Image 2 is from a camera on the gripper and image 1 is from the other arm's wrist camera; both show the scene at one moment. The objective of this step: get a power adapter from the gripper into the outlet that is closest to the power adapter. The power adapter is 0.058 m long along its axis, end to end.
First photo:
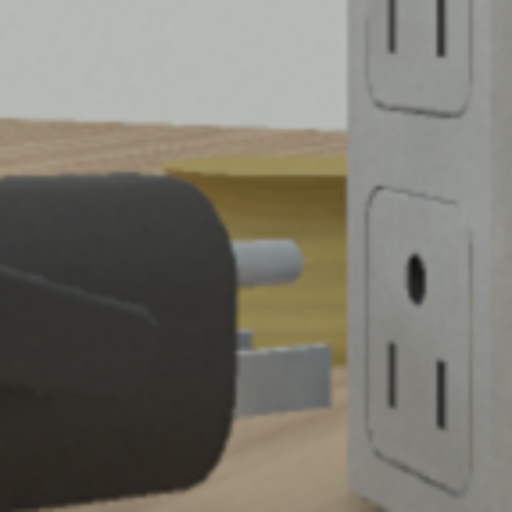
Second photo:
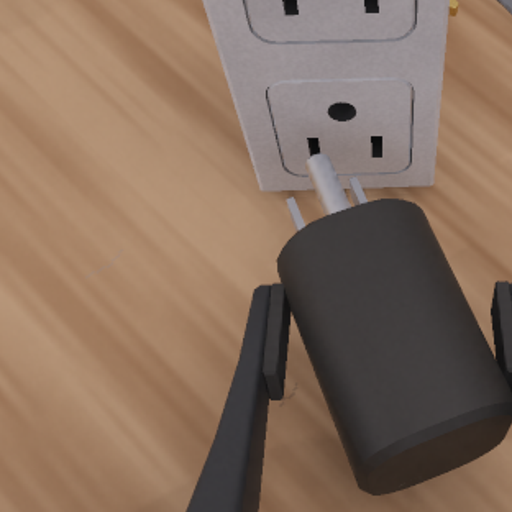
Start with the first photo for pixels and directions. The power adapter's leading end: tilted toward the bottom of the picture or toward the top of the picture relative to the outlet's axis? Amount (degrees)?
Up, 2 degrees

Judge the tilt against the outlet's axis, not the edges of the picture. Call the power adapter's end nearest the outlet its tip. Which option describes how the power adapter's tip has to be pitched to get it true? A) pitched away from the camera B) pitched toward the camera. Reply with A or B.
B

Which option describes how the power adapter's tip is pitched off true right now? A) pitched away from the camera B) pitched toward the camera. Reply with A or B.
A

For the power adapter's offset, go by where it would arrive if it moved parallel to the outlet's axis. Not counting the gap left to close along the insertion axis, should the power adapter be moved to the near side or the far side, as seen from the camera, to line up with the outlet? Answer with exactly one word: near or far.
near

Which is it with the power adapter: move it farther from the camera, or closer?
Move it closer to the camera, 4.3 mm.

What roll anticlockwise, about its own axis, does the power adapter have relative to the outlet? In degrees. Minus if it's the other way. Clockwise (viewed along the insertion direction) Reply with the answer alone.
0

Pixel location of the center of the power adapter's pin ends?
[289, 317]

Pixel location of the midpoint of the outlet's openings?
[416, 335]

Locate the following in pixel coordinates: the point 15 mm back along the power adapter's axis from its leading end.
[176, 327]

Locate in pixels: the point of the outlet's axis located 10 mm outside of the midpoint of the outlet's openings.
[326, 340]

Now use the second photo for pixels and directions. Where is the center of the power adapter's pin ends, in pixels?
[319, 180]

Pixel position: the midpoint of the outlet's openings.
[344, 131]

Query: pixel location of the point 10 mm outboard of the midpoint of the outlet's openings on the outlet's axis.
[345, 174]

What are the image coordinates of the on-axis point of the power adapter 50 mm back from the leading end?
[421, 416]

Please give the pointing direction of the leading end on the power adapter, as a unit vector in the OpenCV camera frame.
[-0.38, -0.86, 0.35]

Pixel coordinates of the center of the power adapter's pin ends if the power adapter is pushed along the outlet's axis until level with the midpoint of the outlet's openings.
[319, 126]

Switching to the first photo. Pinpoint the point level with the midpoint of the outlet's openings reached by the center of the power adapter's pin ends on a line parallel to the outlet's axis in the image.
[398, 312]
